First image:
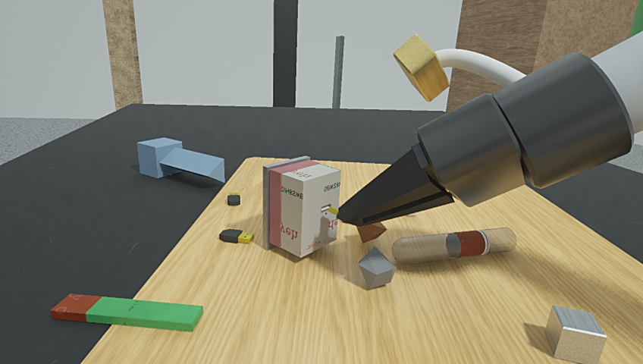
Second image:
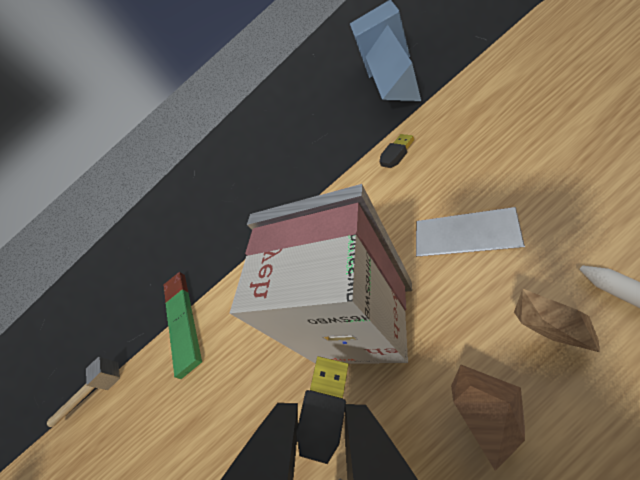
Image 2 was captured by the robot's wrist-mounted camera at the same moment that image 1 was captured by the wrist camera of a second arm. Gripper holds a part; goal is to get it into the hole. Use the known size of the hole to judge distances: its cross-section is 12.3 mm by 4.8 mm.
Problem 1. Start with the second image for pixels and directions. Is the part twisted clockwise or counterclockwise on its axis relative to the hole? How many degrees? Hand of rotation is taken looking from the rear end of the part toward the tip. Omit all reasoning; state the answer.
26.5 degrees clockwise
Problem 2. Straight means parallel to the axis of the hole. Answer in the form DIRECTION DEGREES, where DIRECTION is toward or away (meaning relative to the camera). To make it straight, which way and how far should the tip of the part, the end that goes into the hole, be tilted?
away 3.6
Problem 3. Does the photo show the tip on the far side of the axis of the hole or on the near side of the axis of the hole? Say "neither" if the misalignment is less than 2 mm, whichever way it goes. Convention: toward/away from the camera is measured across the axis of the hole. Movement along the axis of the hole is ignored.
neither
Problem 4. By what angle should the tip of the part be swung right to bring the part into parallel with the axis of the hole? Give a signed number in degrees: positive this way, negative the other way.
-6.6
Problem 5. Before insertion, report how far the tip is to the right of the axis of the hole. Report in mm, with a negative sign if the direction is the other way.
-2.0
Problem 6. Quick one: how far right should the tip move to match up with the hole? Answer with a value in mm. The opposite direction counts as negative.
2.0
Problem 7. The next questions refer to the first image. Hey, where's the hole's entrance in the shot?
(326, 208)
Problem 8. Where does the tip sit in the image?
(332, 210)
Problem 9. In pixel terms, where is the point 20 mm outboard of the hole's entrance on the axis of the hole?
(344, 214)
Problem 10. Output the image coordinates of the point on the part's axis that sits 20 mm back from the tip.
(349, 218)
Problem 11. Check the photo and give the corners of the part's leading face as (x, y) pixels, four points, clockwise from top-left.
(329, 206), (338, 209), (336, 214), (327, 211)
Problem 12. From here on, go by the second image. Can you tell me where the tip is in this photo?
(332, 360)
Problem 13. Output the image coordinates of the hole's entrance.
(339, 338)
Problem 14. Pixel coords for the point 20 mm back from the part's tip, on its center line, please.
(321, 420)
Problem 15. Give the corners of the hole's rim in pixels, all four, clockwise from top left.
(323, 336), (351, 335), (356, 339), (328, 340)
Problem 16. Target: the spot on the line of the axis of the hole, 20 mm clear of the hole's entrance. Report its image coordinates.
(335, 394)
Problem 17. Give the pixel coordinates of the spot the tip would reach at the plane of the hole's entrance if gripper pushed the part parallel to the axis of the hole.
(334, 337)
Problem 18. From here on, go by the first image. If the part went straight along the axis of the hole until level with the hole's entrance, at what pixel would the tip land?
(325, 207)
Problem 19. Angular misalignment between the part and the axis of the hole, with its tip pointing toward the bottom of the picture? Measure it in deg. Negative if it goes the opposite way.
-3.9
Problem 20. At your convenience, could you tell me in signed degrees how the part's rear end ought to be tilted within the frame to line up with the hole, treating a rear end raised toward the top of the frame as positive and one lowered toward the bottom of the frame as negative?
+3.9°
